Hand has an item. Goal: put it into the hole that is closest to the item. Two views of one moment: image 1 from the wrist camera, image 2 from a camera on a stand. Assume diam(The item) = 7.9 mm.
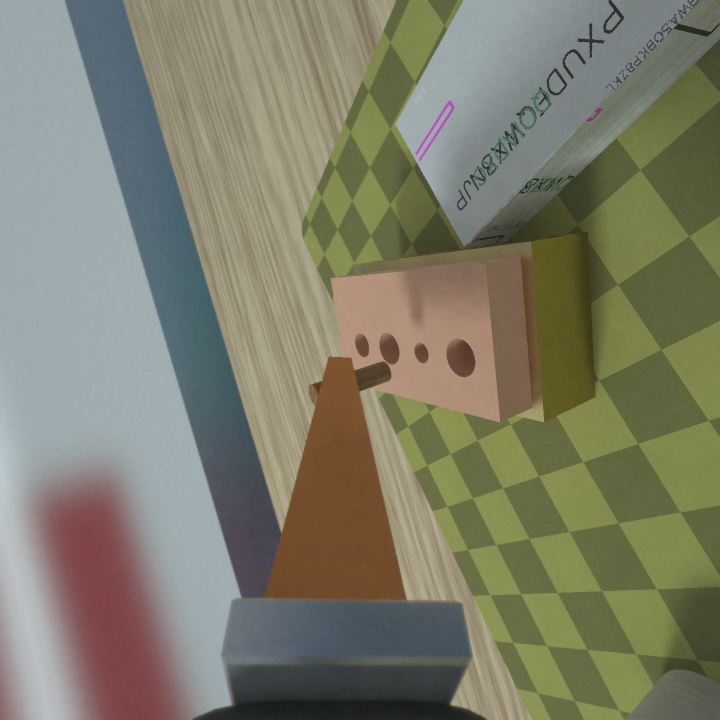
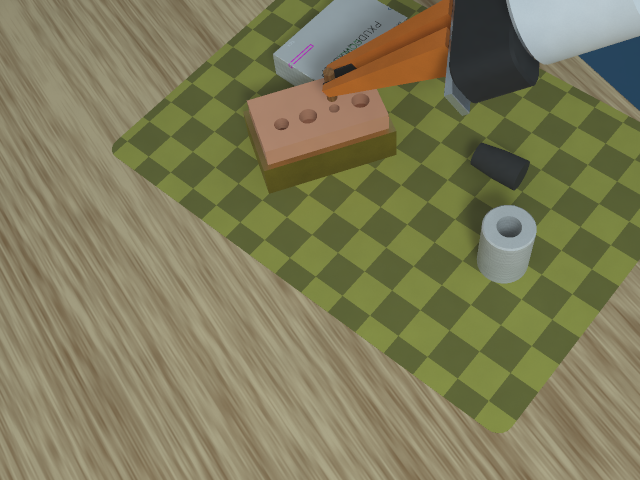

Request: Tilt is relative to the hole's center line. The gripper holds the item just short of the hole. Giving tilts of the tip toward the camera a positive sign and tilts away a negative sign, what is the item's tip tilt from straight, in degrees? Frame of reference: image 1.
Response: +2.3°
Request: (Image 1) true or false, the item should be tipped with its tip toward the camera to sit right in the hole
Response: false
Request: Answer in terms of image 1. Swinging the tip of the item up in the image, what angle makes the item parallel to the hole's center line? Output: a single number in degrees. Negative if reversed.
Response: -1.0
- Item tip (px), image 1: (385, 371)
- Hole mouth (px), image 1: (421, 353)
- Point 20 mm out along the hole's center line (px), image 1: (379, 365)
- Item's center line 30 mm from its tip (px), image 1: (314, 395)
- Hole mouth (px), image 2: (334, 108)
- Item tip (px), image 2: (332, 97)
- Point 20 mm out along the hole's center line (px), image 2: (332, 91)
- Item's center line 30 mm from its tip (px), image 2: (328, 71)
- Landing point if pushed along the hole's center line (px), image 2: (333, 112)
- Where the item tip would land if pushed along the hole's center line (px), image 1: (419, 360)
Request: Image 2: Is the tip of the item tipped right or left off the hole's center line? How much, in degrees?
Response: Right, 1.4°
